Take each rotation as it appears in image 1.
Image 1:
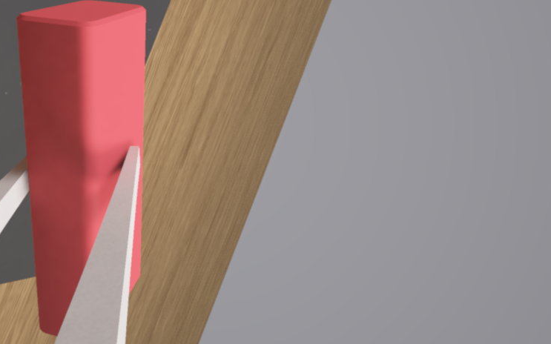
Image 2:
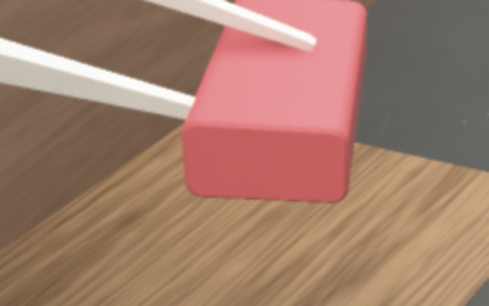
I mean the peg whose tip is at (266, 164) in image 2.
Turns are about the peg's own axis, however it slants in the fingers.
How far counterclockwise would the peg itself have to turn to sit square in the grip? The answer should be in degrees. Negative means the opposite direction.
14.9

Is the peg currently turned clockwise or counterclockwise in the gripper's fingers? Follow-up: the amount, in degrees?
14.9 deg clockwise
